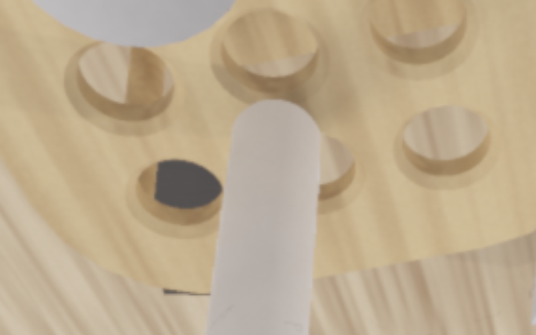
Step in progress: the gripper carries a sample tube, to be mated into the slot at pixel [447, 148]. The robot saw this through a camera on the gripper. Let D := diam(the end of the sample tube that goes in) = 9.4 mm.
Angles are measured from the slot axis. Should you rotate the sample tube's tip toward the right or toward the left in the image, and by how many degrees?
Toward the left, 3.3°
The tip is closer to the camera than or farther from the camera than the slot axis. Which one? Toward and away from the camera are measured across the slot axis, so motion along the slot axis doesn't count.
closer
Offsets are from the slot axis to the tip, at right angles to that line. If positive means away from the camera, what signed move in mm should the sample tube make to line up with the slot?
+5.5 mm
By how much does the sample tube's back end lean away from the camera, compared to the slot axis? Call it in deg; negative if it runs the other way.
-1.4
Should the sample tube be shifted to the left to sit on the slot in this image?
No
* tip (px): [277, 133]
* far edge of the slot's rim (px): [446, 183]
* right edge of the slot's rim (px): [491, 147]
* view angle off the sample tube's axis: 39.1°
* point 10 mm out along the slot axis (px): [453, 212]
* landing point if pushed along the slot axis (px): [277, 113]
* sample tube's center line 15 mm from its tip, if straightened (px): [276, 234]
